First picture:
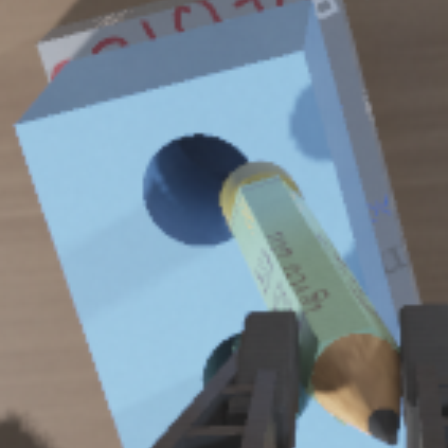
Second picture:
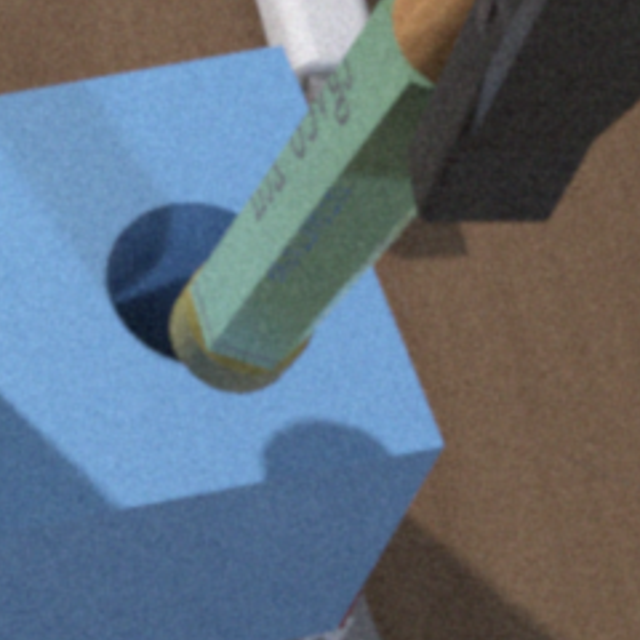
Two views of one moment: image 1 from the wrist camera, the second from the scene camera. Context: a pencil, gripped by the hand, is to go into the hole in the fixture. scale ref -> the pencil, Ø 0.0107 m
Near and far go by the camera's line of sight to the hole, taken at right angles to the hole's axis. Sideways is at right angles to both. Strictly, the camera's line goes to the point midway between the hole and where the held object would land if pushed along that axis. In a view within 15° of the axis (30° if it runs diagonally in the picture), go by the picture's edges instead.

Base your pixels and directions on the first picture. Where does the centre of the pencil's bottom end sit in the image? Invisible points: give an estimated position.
(258, 197)

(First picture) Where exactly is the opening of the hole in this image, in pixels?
(200, 191)

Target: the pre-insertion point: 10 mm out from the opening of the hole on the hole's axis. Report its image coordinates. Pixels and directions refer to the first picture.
(194, 211)

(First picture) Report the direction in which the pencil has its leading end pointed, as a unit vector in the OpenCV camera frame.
[-0.19, -0.34, 0.92]

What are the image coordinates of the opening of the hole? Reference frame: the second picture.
(198, 282)

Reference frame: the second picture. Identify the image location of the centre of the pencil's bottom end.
(231, 335)

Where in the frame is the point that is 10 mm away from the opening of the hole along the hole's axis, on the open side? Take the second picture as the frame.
(217, 228)

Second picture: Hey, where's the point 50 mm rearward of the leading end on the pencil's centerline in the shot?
(382, 139)

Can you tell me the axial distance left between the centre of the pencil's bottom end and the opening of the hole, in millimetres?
7 mm

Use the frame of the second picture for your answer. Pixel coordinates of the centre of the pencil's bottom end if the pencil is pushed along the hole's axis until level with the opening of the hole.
(218, 371)

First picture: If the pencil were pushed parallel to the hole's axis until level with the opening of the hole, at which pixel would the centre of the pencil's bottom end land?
(261, 183)

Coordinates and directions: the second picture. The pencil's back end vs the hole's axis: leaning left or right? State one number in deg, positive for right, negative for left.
5.0

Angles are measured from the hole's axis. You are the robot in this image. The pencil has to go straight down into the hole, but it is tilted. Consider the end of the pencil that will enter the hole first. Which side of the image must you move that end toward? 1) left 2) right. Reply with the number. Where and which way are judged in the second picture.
2

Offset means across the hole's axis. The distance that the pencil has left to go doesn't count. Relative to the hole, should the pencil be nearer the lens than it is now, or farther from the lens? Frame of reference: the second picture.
Farther

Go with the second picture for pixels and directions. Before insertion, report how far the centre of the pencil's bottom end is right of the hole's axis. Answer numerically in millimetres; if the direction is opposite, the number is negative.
4

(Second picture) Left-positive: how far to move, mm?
4 mm

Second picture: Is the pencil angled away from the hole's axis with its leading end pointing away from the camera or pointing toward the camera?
away

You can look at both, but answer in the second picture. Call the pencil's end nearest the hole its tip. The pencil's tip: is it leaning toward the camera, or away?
away
